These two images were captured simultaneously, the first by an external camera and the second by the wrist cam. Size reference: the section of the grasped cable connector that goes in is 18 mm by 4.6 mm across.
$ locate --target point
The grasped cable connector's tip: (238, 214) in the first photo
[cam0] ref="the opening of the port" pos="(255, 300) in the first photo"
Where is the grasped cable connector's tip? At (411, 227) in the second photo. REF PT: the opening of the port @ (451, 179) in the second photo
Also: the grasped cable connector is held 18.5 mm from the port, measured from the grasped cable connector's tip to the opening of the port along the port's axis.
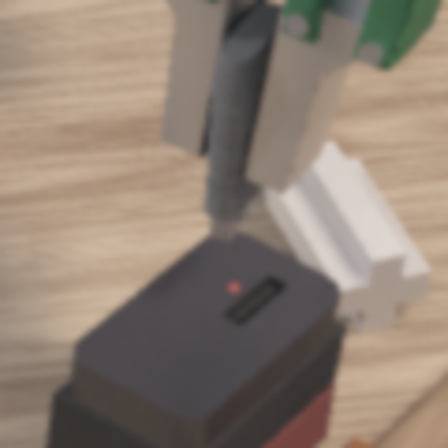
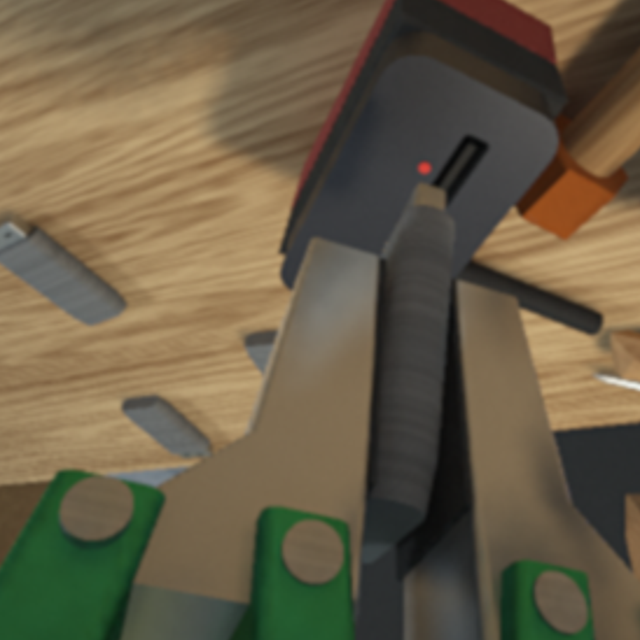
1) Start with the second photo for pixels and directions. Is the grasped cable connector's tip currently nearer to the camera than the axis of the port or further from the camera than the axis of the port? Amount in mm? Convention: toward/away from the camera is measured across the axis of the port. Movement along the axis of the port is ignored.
nearer, 3.4 mm
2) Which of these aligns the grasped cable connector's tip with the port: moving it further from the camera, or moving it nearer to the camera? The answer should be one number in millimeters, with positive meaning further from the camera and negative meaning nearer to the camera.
3.4
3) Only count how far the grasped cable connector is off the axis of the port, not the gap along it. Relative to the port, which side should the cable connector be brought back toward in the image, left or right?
Right
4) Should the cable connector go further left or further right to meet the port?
right
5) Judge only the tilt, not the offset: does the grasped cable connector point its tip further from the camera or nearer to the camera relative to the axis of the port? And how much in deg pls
nearer, 5°
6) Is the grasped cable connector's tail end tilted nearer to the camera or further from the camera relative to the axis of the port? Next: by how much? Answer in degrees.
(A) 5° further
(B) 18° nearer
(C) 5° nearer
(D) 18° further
A
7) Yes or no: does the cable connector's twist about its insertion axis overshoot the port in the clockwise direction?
No
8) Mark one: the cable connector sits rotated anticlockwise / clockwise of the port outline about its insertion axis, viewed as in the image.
anticlockwise
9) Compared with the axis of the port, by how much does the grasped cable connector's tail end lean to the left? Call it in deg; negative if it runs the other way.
4
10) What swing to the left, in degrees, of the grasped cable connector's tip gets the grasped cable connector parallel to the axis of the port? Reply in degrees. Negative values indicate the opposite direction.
4
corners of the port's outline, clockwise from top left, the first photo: (220, 315), (269, 274), (289, 284), (241, 326)
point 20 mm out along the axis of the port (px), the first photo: (269, 223)
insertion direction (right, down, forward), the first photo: [-0.08, 0.77, 0.63]
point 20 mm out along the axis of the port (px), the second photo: (452, 250)
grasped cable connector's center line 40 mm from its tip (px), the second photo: (375, 472)
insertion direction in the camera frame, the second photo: [0.08, -0.68, 0.73]
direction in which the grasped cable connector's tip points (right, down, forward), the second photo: [0.14, -0.74, 0.66]
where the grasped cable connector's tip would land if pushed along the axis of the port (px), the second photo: (414, 163)
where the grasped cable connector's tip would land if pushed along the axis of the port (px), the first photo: (225, 285)
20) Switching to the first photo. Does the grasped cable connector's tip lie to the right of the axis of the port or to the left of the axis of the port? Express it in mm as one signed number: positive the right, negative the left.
-6.6
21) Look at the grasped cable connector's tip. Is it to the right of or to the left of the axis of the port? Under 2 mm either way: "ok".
left
